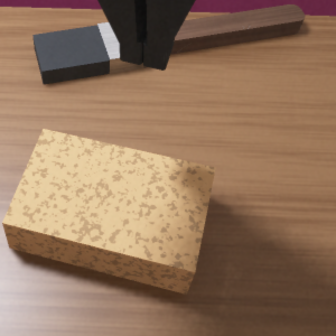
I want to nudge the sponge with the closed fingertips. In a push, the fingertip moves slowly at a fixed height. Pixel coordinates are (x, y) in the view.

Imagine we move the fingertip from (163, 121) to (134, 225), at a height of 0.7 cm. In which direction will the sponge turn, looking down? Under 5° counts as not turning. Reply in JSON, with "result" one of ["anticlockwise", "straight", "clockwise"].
{"result": "clockwise"}
